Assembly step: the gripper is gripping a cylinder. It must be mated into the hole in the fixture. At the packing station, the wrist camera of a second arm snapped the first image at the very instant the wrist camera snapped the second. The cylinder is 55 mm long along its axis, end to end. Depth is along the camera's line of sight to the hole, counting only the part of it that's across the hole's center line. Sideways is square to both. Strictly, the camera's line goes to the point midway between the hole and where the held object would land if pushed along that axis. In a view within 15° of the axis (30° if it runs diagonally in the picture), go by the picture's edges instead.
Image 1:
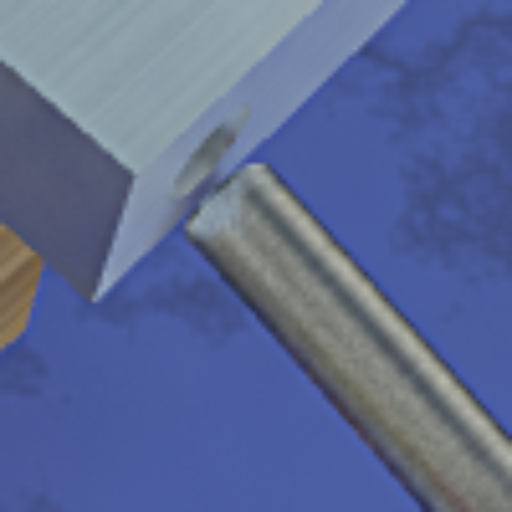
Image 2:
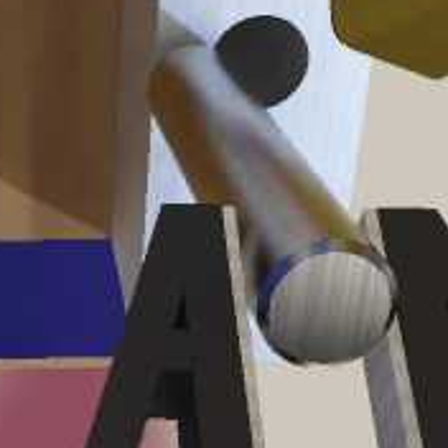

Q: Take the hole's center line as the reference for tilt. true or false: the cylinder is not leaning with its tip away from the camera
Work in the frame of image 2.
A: false
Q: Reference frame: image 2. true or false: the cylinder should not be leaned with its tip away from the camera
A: true
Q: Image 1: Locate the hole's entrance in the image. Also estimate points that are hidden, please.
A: [209, 154]
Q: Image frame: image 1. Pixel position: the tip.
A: [223, 196]
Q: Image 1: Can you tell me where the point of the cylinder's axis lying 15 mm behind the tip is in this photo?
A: [353, 343]
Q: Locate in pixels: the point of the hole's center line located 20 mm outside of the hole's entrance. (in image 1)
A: [417, 335]
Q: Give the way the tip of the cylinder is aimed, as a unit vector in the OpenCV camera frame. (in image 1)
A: [-0.59, -0.71, 0.38]
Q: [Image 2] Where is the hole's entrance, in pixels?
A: [258, 63]
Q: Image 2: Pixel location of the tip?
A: [190, 88]
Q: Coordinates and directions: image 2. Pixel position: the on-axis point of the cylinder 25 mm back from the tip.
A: [238, 164]
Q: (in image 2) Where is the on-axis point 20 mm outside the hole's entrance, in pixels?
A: [301, 151]
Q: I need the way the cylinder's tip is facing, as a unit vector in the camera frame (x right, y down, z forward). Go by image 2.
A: [0.02, -0.44, 0.90]
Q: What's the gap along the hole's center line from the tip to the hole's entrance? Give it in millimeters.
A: 2 mm
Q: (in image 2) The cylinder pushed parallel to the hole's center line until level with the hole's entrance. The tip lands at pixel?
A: [188, 82]
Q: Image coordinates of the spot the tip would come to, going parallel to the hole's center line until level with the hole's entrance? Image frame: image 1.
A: [207, 182]
